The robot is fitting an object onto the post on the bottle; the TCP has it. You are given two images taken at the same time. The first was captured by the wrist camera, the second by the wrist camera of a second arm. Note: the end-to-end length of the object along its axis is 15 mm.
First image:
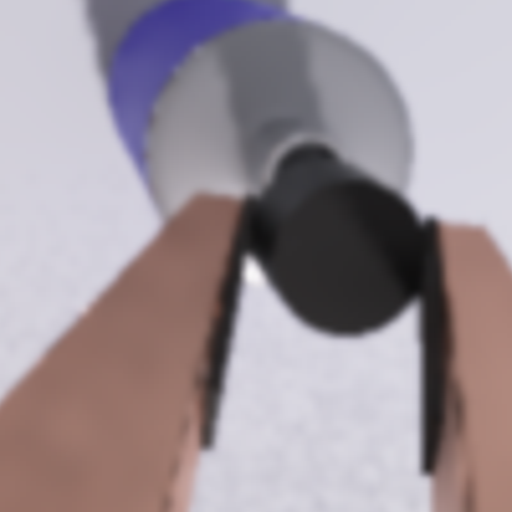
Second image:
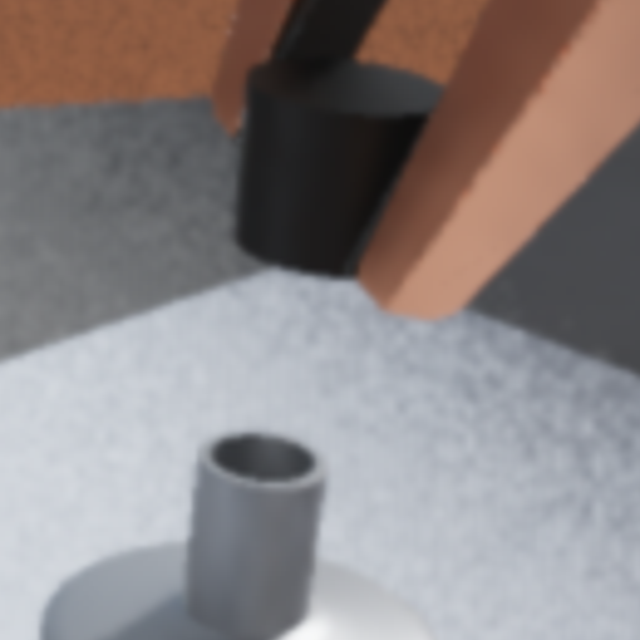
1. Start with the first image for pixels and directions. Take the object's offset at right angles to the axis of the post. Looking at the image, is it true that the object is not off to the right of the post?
Yes
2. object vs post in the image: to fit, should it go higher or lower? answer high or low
high
